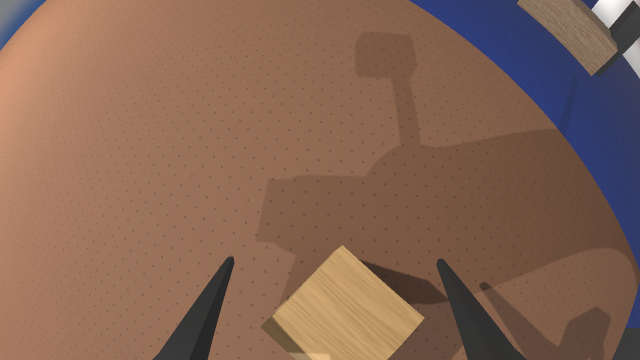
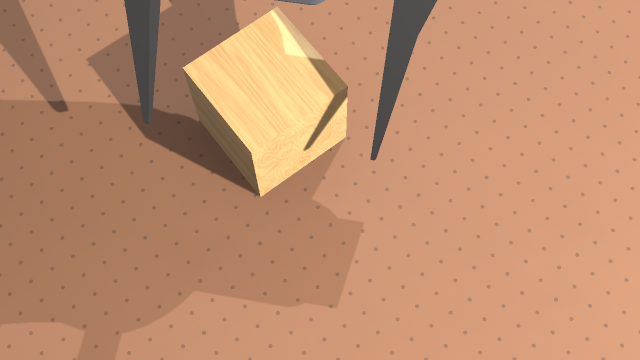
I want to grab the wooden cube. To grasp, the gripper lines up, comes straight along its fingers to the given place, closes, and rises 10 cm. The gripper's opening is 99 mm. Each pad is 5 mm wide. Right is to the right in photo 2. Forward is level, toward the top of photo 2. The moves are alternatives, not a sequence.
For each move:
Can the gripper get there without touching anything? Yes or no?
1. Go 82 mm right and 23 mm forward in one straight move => No
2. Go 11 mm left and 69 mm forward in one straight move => Yes
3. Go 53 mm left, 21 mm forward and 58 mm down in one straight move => No
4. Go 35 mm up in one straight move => Yes
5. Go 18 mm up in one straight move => Yes
